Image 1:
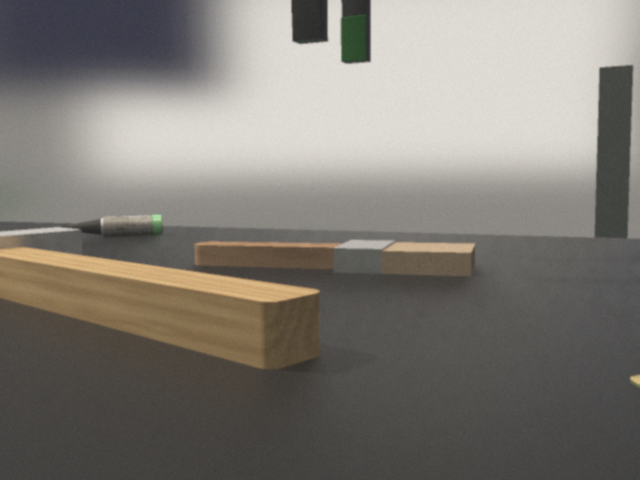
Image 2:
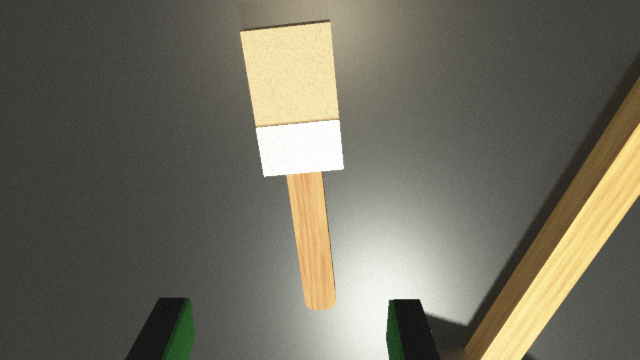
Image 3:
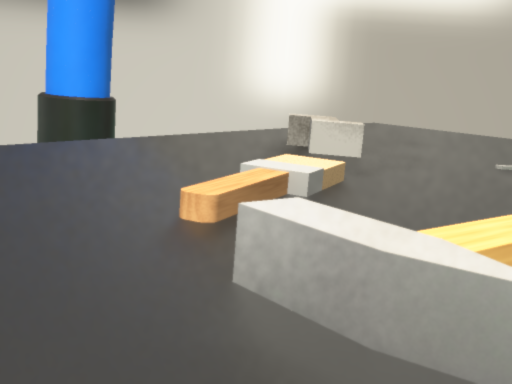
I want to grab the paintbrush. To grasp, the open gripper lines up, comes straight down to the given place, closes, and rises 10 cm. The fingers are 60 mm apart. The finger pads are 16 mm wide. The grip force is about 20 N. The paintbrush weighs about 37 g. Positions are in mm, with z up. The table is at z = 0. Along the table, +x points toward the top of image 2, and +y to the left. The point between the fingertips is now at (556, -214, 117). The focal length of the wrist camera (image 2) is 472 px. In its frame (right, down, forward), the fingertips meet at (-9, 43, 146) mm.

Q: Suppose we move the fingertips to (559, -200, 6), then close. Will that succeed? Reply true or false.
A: false

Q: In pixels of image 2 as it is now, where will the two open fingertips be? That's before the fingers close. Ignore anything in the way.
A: (219, 167) and (334, 167)
